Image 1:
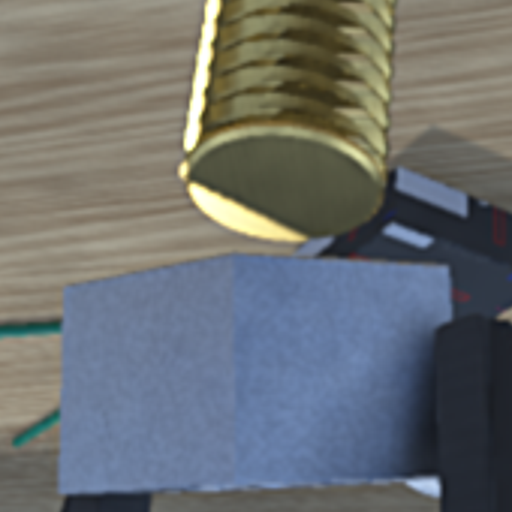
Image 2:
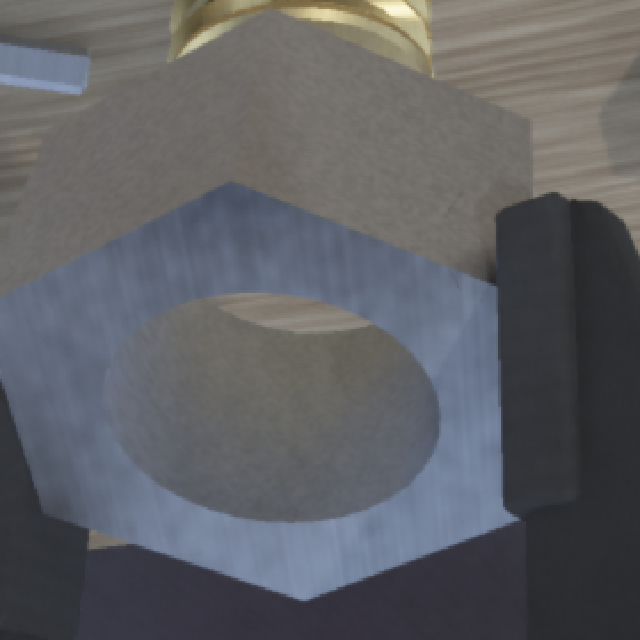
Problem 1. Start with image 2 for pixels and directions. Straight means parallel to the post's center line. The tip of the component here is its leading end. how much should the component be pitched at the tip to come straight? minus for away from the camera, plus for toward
+18°
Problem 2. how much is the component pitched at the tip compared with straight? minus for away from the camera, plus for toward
-18°
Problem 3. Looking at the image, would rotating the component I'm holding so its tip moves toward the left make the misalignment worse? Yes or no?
No
